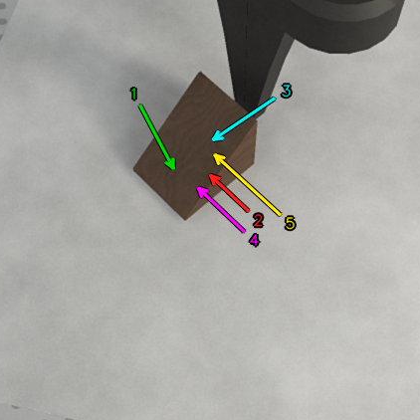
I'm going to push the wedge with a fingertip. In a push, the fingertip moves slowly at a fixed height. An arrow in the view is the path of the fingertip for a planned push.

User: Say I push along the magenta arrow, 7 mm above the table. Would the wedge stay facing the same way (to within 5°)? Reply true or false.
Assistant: false
